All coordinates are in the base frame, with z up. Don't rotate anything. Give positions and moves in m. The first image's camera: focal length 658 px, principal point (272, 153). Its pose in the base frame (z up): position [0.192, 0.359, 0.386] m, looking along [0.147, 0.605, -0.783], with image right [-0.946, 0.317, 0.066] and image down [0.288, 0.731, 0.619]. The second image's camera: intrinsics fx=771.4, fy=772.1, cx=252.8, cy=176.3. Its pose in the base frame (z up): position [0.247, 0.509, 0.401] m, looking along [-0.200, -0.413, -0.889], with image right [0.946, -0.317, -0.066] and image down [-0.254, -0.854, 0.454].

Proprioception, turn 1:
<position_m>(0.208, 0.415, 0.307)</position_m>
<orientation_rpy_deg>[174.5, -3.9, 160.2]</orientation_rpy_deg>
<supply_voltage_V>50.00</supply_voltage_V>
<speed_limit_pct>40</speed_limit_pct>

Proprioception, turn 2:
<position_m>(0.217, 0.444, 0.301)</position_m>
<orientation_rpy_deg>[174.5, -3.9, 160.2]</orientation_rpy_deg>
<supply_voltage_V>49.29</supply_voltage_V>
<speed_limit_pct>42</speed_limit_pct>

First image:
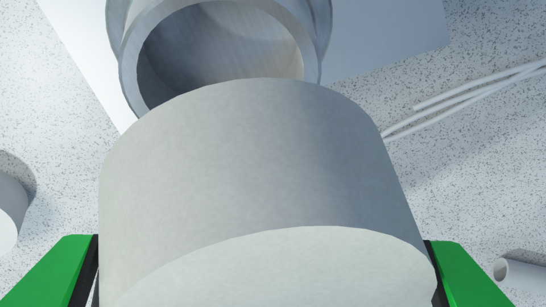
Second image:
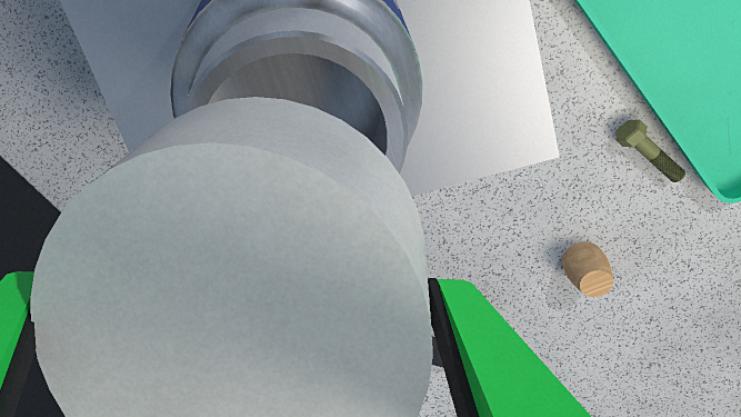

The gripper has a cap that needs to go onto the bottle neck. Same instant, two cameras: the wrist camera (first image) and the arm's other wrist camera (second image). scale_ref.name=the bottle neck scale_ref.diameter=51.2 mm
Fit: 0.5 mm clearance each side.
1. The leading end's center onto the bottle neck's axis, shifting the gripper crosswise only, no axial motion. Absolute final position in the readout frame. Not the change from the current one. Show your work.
Now at (0.217, 0.444, 0.301)
Move by (0.005, 0.000, 0.000)
x: 0.217 + 0.005 = 0.222
y: 0.444 + 0.000 = 0.444
z: 0.301 + 0.000 = 0.301
Final answer: (0.222, 0.444, 0.301)
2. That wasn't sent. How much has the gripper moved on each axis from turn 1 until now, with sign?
(0.009, 0.029, -0.006)
